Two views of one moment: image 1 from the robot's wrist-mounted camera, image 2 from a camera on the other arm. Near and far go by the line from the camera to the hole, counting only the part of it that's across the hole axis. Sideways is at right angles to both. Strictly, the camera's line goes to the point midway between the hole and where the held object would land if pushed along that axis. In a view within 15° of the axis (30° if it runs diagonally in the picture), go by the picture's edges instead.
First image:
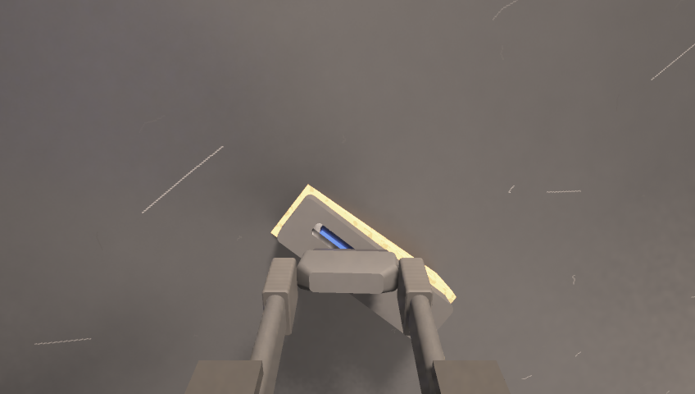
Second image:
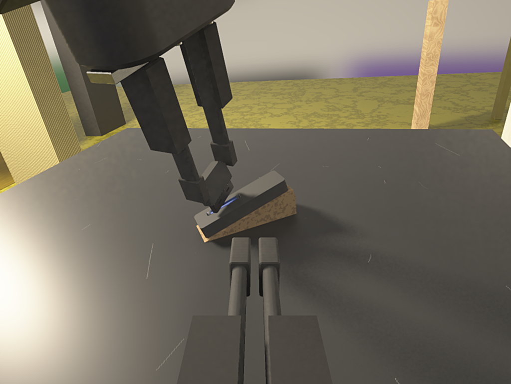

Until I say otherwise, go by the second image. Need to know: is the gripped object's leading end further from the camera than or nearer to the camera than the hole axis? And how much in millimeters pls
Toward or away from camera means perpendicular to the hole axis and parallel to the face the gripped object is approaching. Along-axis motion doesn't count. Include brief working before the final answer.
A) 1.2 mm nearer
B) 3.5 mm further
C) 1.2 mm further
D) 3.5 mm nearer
The second image: leading end at x=223, y=199, hole at x=223, y=204
The first image: leading end at x=350, y=254, hole at x=344, y=250
Let g be the gap along the axis, d the offset away from the second image's camera, and s the offset to the right in the second image
s ≈ 2.6 mm
In the second image it looks 4.2 mm out along the axis: 0.85 g + 0.53 d = 4.2
In the first image it looks 2.2 mm out along the axis: 0.29 g - 0.67 d + 0.69 s = 2.2
Solving: g = 4.2 mm, d = 1.2 mm
So: C

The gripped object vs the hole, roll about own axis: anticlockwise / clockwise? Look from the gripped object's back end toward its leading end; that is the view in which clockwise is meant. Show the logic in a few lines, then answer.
Across its leading end, its midline runs from x=215, y=213 to x=232, y=186
Matched to the hole, that would run from x=207, y=209 to x=239, y=189
So it's rolled about 38° anticlockwise
So: Anticlockwise

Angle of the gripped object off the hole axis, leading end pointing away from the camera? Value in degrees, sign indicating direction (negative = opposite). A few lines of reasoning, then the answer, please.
Leading end at x=223, y=199
30 mm back along its center line: x=208, y=174
If it were straight, that would be at x=209, y=172
The difference has a component of 1.1 px nearer to the camera
At about 0.53 px/mm, that's 1.1 / 0.53 = 2.1 mm
Its back end leans asin(2.1 / 30) = 4° that way, so its leading end points further from the camera
So: 4

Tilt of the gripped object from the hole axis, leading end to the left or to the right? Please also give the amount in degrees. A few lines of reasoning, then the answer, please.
Leading end at x=223, y=199
30 mm back along its center line: x=208, y=174
If it were straight, that would be at x=209, y=172
The difference has a component of 1.8 px to the left
At about 1.21 px/mm, that's 1.8 / 1.21 = 1.5 mm
Its back end leans asin(1.5 / 30) = 3° that way, so its leading end points to the right
So: Right, 3 degrees
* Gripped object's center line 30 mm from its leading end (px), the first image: x=346, y=280
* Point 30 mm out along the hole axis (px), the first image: x=346, y=273
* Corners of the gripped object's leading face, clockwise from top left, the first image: x=312, y=248, x=389, y=249, x=389, y=261, x=312, y=260
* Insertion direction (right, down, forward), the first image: [-0.02, -0.17, 0.99]
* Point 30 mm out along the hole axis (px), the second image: x=209, y=178
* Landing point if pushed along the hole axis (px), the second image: x=225, y=203
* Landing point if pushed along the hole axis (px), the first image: x=350, y=251
